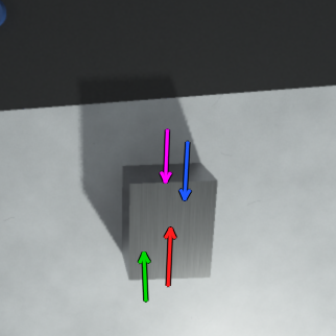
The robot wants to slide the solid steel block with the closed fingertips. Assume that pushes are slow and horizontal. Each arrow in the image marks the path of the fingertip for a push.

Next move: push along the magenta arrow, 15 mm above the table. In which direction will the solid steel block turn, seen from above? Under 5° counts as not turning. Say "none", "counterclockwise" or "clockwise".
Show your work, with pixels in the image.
The push goes from (167, 130) to (165, 181).
In the image, it goes mostly down.
The center of mass is at (165, 220).
The push's line passes through the center of mass.
Pushing down, through the center of mass, slides it with almost no turn.
Answer: none
